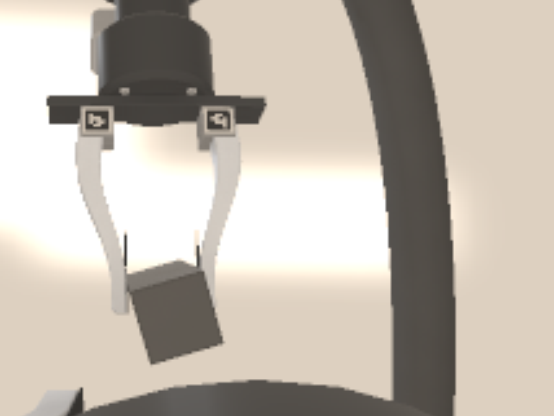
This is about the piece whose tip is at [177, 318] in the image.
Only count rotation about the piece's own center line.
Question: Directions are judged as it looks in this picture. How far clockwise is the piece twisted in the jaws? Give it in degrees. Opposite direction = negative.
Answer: -16
